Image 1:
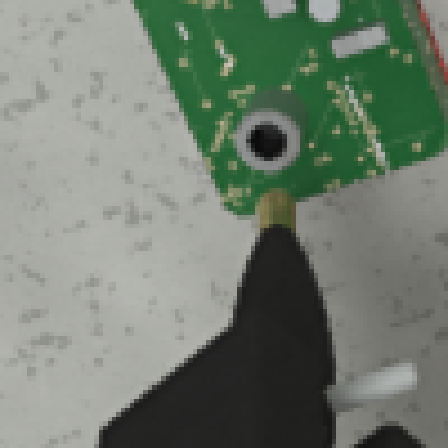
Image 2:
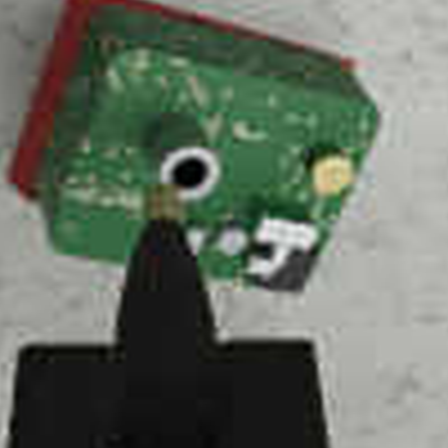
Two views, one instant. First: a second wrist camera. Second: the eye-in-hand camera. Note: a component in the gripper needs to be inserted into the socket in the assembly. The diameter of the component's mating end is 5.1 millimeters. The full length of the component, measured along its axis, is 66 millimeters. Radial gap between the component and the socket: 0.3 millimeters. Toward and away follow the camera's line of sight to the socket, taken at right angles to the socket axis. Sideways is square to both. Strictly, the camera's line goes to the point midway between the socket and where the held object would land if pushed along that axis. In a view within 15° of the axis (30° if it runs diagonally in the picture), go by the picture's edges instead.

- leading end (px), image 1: (276,205)
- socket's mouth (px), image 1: (267,142)
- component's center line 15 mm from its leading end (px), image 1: (278,265)
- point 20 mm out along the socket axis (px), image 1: (246,196)
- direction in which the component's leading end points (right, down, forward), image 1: [-0.01, -0.58, 0.81]
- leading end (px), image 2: (162,196)
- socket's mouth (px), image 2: (189,173)
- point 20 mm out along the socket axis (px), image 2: (224,248)
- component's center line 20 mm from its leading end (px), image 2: (164,279)
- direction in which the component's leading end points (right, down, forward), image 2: [-0.01, -0.58, 0.81]
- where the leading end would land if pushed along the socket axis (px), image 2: (148,165)
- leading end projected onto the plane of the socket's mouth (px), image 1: (284,181)
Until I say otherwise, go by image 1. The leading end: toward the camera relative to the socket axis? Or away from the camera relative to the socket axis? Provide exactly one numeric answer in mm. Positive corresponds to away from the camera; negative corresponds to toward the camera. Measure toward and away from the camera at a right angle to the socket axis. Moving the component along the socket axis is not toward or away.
4.9
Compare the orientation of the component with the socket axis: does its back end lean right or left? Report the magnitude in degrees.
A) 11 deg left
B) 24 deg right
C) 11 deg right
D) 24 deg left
C
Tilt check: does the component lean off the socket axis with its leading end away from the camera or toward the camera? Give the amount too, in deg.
5 deg toward
